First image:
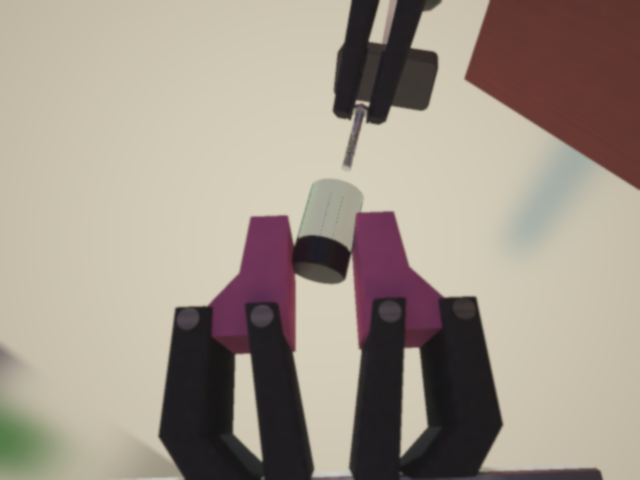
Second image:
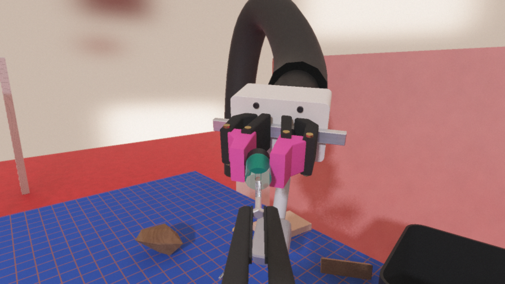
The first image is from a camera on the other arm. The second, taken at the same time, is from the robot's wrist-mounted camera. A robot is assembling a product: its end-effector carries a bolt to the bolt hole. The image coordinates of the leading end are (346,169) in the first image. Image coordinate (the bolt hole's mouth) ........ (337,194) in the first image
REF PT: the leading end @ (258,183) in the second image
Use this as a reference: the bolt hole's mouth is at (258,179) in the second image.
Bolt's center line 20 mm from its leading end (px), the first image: (359,117)
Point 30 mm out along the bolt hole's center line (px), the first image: (358,111)
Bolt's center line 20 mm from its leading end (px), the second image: (258,208)
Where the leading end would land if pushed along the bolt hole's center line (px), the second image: (258,169)
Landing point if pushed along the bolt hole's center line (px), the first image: (337,205)
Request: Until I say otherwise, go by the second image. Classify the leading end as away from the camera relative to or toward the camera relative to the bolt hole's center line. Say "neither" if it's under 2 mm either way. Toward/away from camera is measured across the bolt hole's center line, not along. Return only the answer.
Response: Toward
